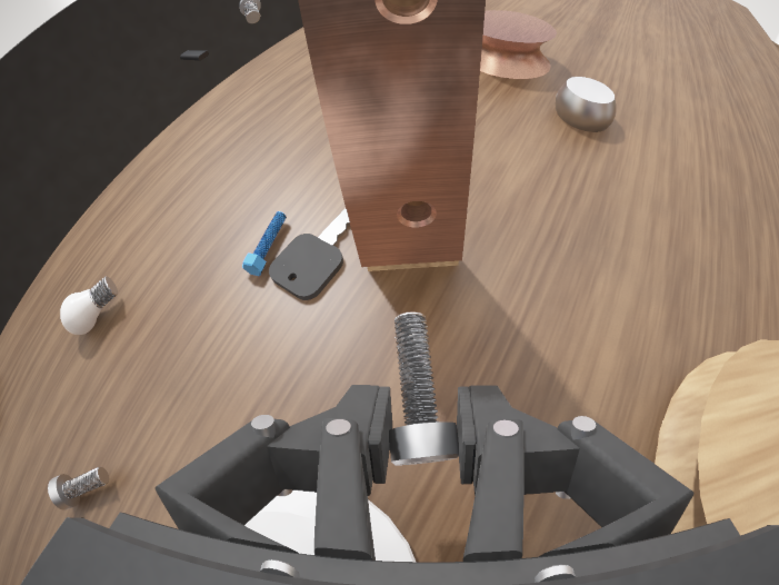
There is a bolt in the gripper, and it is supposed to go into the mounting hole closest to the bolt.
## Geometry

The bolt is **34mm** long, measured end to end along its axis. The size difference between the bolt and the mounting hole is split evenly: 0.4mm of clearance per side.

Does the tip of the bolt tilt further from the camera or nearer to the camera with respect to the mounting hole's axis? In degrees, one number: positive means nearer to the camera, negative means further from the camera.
3.8
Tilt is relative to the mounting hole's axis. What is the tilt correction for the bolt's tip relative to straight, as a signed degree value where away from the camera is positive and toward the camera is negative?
+3.8°
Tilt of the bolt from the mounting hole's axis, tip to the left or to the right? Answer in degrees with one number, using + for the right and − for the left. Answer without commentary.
-2.6
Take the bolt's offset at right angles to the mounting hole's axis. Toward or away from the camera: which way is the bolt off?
Away from the camera
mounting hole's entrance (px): (416, 214)
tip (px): (410, 318)
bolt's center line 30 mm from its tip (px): (424, 443)
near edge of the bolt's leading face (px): (409, 311)
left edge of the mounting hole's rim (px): (400, 215)
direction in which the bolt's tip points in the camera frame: [-0.12, -0.91, 0.40]
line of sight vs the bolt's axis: 67.1 degrees
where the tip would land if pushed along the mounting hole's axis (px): (405, 217)
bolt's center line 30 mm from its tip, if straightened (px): (417, 443)
